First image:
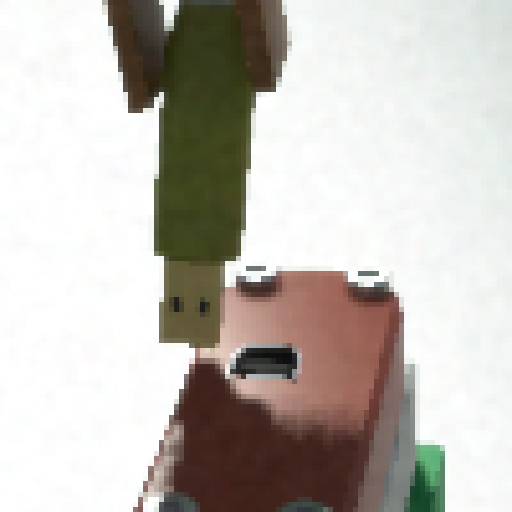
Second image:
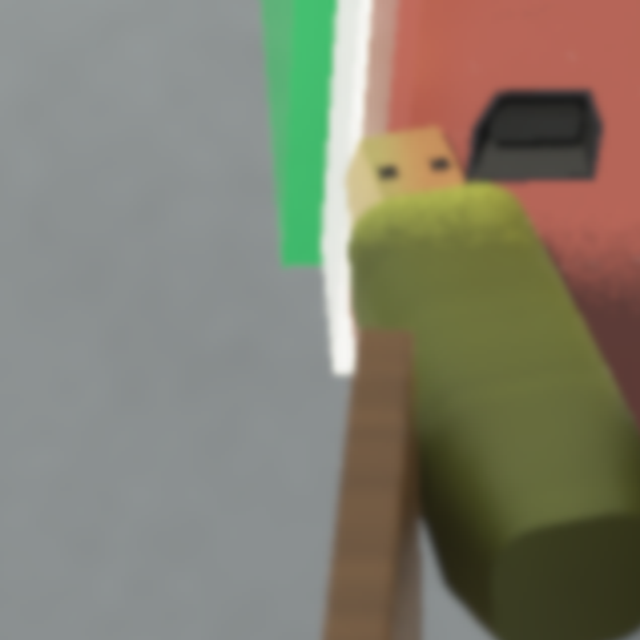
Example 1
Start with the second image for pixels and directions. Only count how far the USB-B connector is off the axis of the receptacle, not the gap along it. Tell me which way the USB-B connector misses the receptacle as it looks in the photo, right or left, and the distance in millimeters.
Left, 9.9 millimeters
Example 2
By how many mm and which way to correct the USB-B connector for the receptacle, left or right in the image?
9.9 mm right
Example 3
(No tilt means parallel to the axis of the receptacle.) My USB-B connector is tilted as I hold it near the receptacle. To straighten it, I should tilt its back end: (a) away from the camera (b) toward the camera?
a
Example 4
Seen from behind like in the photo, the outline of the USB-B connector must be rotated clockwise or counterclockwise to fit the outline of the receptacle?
clockwise
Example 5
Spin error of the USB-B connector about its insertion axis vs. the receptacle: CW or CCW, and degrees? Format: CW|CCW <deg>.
CCW 5.5
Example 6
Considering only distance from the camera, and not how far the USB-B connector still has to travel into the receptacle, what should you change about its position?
Move it farther from the camera
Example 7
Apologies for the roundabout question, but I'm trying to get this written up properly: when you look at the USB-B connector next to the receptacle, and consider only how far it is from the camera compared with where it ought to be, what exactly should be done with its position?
Move it farther from the camera
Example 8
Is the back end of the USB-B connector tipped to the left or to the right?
right
